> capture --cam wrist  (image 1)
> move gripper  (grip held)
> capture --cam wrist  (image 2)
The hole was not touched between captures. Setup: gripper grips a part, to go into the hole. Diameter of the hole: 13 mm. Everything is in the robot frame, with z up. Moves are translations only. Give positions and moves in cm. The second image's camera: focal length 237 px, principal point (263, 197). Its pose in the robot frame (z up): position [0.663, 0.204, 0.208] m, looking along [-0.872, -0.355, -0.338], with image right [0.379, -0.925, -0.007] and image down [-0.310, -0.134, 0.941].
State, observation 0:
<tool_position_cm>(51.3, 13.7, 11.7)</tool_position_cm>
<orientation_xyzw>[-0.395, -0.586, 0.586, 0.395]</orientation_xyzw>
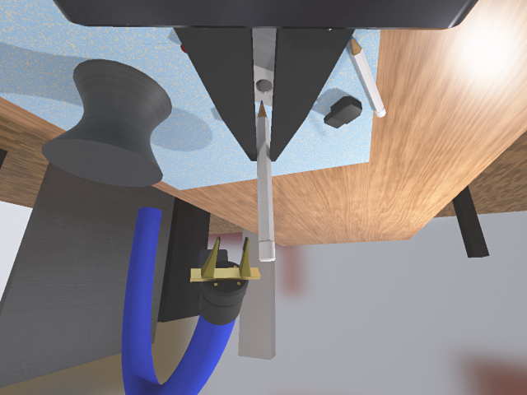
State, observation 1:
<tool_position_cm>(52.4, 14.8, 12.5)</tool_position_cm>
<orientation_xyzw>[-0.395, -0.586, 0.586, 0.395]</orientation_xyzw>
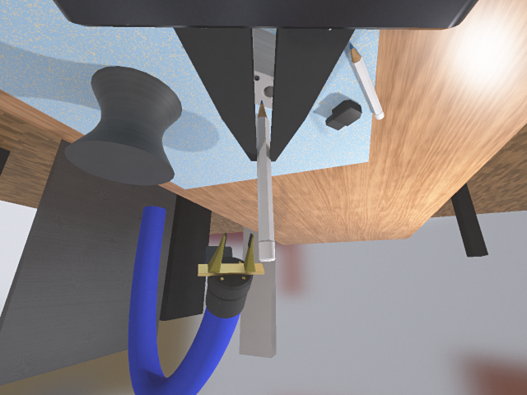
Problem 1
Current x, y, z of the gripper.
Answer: (52.4, 14.8, 12.5)
